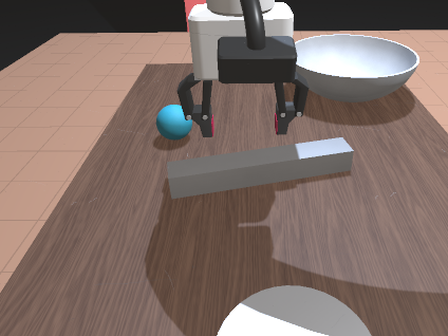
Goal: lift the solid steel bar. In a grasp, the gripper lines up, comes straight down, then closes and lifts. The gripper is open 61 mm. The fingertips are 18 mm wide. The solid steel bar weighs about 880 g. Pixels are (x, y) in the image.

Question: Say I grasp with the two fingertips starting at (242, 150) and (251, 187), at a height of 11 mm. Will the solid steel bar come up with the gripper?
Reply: Yes.
